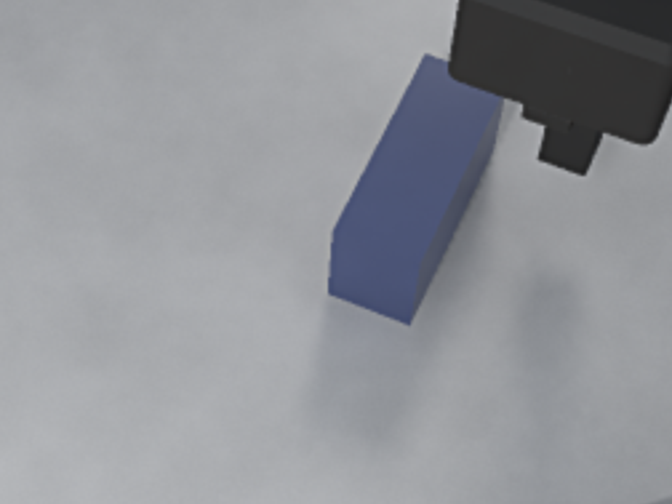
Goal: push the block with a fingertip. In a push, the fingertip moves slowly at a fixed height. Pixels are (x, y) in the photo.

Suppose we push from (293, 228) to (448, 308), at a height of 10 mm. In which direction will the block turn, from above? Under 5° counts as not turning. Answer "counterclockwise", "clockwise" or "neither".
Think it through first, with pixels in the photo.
In the photo, it goes mostly right.
The center of mass is at (417, 188). Projected to the push's height, it's at (415, 202).
The push's line passes below the center of mass.
Pushing right, below the center of mass, turns it counterclockwise.
Answer: counterclockwise
